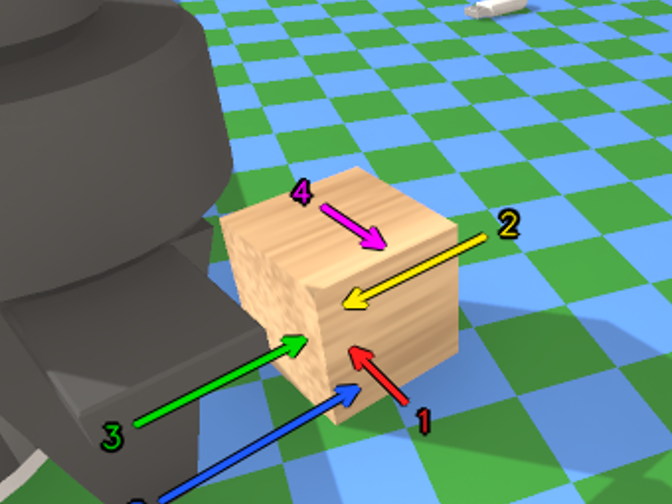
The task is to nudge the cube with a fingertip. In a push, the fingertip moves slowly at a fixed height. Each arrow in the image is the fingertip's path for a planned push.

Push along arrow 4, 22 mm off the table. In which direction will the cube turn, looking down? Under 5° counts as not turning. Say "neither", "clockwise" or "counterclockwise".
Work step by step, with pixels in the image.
The push goes from (324, 207) to (381, 245).
In the image, it goes mostly right.
The center of mass is at (347, 289).
The push's line passes above the center of mass.
Pushing right, above the center of mass, turns it clockwise.
Answer: clockwise
